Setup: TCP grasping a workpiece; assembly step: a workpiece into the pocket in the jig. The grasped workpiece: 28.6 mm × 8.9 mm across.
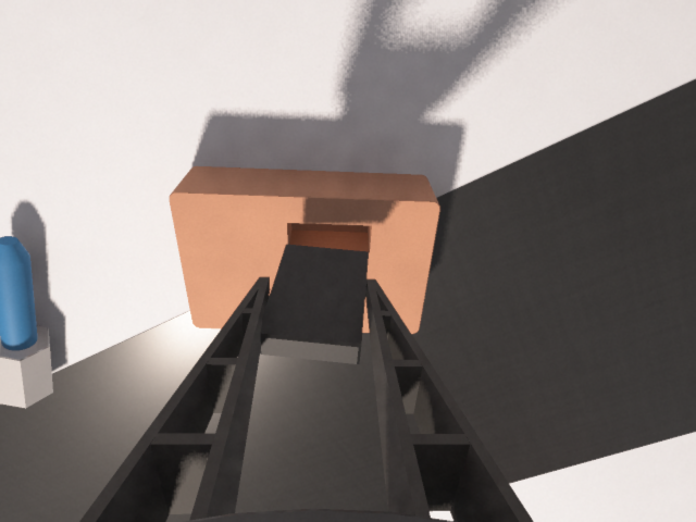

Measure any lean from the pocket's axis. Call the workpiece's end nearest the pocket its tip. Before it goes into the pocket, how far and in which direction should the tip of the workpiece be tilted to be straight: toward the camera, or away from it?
7° away from the camera
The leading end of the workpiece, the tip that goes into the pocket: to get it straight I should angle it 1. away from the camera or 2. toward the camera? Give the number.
1
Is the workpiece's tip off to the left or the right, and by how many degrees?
The right, 5°
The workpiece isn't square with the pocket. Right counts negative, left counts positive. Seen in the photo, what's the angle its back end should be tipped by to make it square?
-5°
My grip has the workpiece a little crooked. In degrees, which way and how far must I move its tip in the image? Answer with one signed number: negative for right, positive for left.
5°
